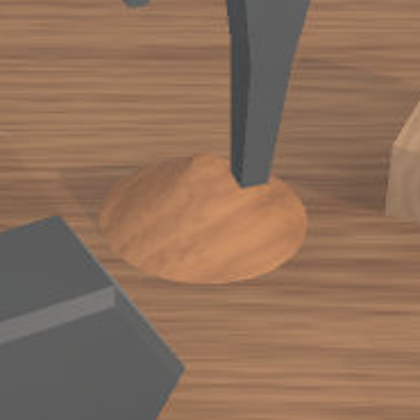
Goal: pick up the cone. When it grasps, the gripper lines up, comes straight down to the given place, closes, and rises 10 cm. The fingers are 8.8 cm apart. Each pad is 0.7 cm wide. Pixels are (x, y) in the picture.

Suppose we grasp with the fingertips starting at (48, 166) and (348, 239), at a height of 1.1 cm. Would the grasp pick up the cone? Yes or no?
No
